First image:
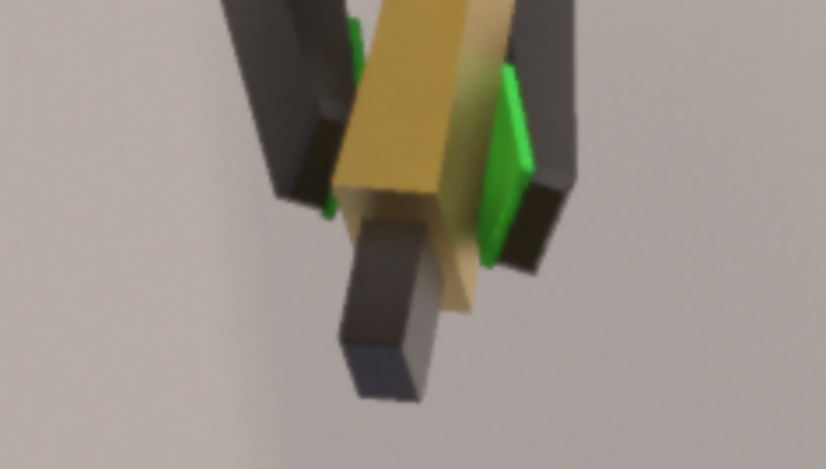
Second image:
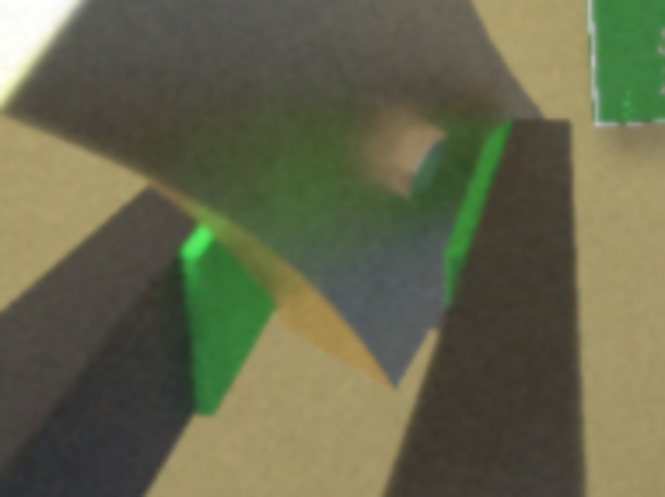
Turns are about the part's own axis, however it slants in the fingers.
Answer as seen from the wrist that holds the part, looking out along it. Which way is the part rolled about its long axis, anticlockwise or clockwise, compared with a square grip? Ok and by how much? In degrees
27.2° clockwise
